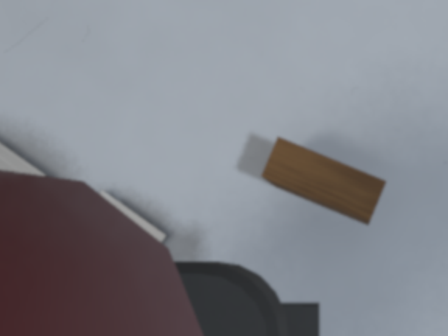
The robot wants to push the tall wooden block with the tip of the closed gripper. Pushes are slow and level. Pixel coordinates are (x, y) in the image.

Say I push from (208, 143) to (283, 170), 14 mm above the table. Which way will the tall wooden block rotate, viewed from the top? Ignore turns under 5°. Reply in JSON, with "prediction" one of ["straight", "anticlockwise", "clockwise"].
{"prediction": "straight"}

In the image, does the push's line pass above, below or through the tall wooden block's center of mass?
Through it

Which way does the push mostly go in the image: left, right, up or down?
right
